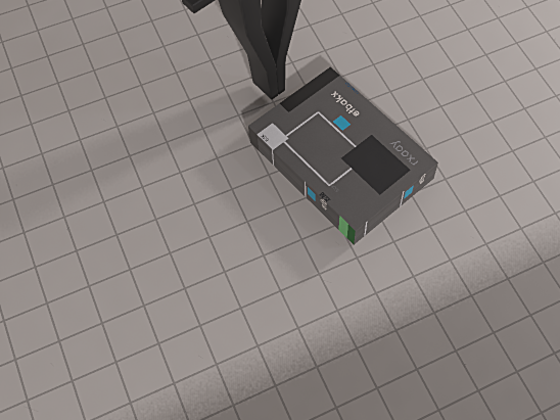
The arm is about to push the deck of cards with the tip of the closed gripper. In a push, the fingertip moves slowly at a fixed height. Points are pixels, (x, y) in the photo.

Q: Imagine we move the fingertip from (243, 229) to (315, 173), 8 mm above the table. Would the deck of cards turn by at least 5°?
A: No.
